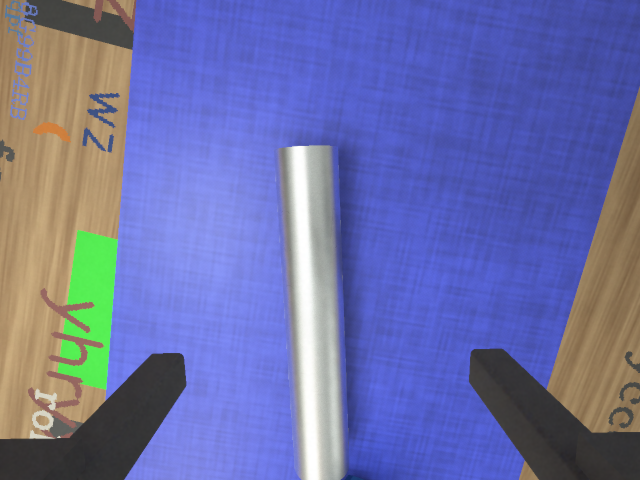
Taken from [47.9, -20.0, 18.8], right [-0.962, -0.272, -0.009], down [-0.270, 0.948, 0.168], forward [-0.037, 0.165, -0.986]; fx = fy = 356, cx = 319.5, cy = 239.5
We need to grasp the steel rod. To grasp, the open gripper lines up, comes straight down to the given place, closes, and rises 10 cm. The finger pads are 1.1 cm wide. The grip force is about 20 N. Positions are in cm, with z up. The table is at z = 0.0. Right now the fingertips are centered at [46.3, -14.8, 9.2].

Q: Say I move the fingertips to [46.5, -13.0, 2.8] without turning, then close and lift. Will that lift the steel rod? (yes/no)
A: no

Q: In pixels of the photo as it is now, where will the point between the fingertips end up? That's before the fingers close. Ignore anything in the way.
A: [311, 329]
